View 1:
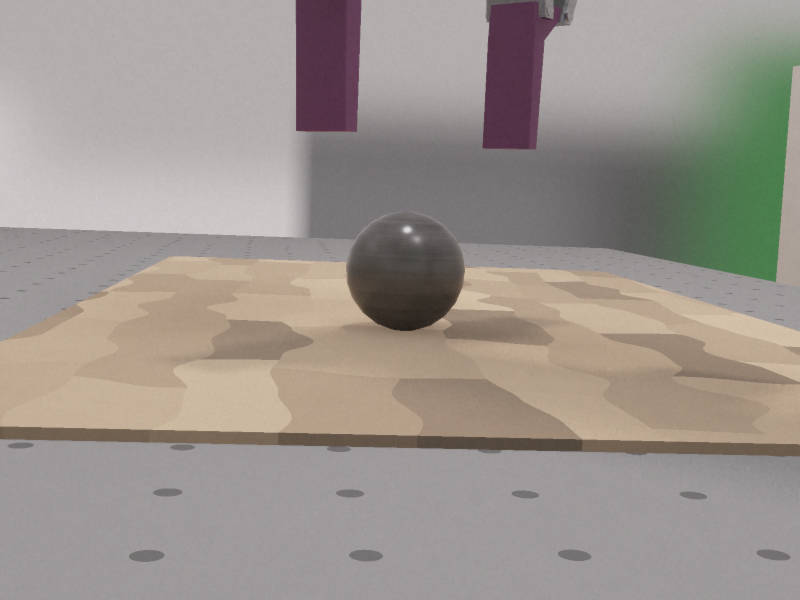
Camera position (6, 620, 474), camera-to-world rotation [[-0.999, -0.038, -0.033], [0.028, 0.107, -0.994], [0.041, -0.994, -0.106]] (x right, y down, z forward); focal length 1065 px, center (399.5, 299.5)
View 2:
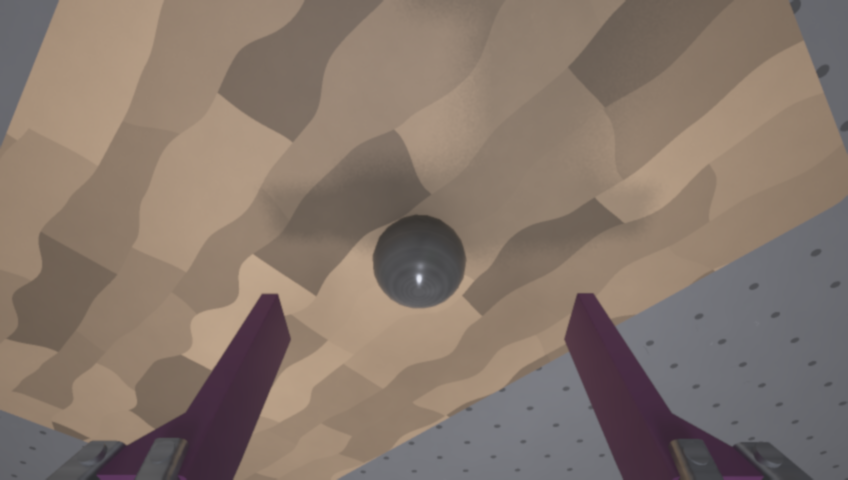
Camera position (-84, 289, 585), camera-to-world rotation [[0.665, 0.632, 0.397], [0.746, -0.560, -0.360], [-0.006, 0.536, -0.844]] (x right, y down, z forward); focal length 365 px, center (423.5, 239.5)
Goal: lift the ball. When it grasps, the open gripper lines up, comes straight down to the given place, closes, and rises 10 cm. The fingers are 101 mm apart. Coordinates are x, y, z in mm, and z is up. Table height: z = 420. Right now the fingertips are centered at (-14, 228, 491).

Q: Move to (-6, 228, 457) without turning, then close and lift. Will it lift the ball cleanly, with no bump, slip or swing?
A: No.

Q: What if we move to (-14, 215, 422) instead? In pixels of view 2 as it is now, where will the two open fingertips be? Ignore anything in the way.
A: (313, 235) and (505, 235)

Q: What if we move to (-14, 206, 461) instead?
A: (277, 292) and (504, 292)
